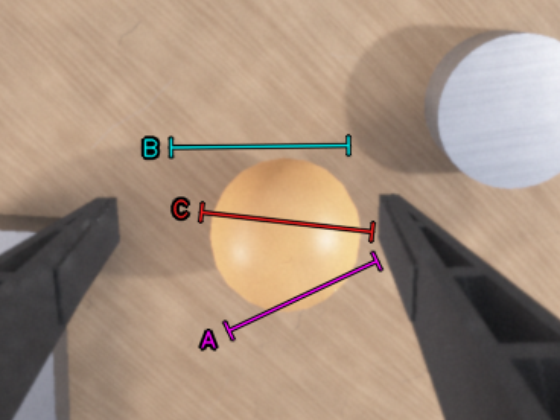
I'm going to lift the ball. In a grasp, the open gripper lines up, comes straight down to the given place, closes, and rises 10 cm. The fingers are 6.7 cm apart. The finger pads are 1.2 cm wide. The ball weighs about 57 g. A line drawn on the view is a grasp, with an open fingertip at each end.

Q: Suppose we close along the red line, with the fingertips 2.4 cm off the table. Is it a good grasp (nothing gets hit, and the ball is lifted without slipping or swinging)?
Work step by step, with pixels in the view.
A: Open fingertips: (201, 212) and (372, 231)
Way in: clear.
The fingers overlap it by 3.2 cm from their tips.
Width at the pads: 5.5 cm
Once gripped, the pads press on it head-on.
Weight: about 57 g
Center of mass: (285, 232), 0.3 cm horizontally from the middle of where it's gripped
The pads can hold that.
Answer: Yes
